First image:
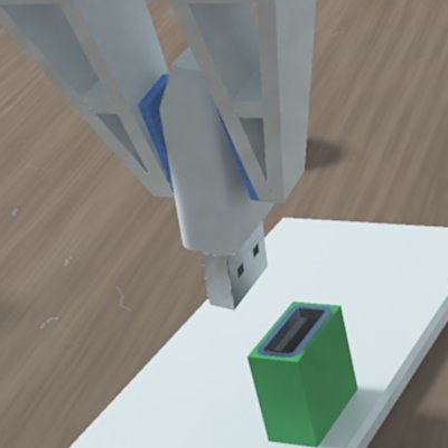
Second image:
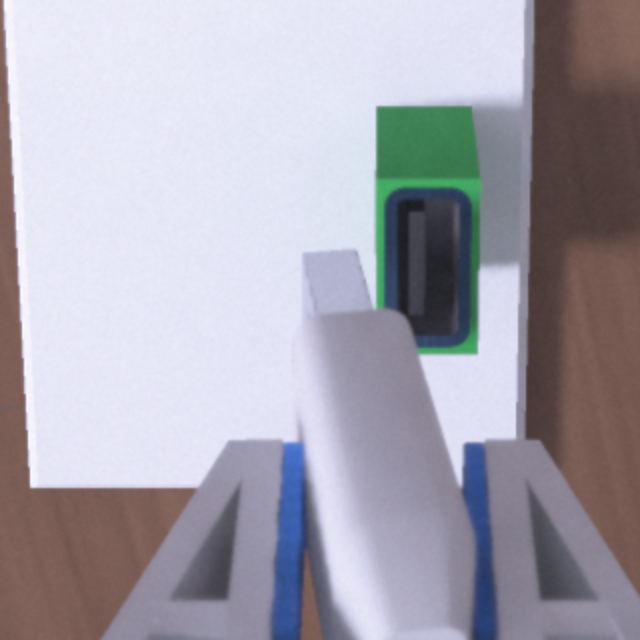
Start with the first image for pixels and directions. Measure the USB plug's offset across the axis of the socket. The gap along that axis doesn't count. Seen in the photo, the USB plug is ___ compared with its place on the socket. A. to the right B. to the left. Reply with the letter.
B

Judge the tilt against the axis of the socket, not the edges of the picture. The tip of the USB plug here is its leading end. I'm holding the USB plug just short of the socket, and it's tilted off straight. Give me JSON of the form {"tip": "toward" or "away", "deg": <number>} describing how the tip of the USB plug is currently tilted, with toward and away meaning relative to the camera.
{"tip": "away", "deg": 10}

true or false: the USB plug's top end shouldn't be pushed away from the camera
false

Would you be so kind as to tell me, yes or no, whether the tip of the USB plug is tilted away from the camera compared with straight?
Yes

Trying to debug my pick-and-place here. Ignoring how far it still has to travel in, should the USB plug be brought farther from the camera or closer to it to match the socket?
Closer

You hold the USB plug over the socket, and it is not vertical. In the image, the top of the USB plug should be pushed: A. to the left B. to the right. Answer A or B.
A

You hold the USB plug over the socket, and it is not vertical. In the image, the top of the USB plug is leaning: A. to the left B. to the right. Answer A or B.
B

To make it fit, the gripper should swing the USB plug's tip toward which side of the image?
Right
